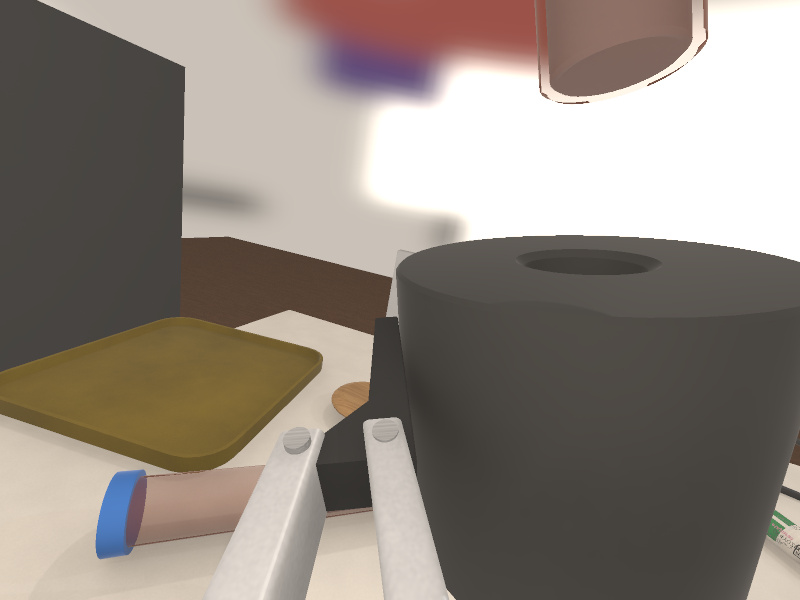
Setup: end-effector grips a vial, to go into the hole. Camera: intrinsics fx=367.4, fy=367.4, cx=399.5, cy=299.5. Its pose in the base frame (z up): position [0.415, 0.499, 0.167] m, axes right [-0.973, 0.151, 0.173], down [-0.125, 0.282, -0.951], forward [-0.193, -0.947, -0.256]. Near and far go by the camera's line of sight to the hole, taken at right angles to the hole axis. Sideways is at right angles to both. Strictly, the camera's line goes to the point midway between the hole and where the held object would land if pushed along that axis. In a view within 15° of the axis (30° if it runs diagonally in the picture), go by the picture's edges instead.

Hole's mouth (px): (583, 260)
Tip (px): (615, 75)
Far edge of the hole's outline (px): (584, 250)
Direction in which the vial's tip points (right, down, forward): [0.09, 0.99, 0.09]
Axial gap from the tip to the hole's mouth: 38 mm
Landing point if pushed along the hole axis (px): (595, 268)
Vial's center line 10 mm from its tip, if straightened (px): (621, 14)
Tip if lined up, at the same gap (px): (599, 87)
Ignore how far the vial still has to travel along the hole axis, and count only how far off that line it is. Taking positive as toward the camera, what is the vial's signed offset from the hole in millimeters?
+9 mm
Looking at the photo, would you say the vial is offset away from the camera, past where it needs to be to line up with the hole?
No
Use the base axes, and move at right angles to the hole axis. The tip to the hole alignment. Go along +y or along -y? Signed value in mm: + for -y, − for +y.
9
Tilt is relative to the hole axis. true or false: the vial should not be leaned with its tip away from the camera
false
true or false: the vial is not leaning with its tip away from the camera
true
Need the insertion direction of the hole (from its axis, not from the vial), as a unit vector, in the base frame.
[-0.23, 0.00, -0.97]
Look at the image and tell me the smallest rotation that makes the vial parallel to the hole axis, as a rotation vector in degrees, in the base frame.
[-12, -1, 3]
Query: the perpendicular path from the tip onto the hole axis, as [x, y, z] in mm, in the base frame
[-3.2, -9.2, 0.8]
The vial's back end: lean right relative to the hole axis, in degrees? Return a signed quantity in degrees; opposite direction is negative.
-7
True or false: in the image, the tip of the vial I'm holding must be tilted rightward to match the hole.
False
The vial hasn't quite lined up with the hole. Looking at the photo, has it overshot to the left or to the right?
It has overshot to the right.
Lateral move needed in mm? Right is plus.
-3 mm
